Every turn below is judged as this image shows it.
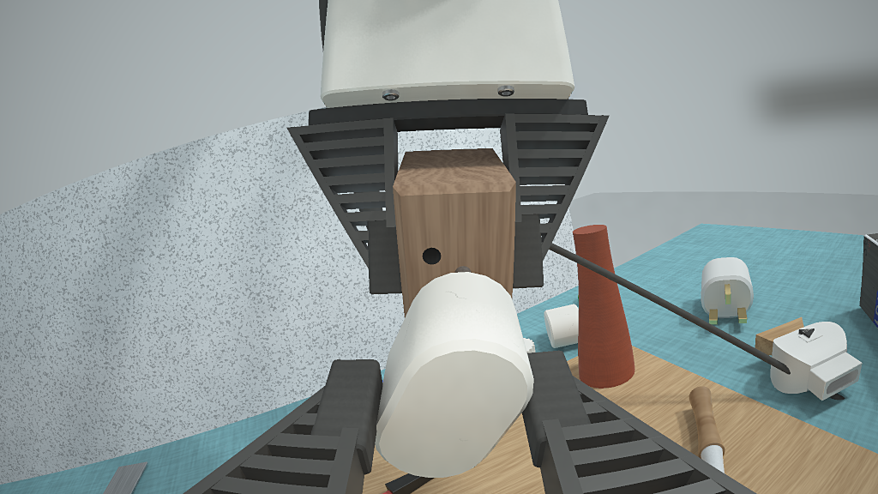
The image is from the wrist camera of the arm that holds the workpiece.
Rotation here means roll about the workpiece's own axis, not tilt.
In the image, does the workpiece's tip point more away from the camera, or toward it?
away
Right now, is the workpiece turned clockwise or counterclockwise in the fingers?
clockwise
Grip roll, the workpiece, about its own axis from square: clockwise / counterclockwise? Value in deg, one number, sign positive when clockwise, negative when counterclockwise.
25
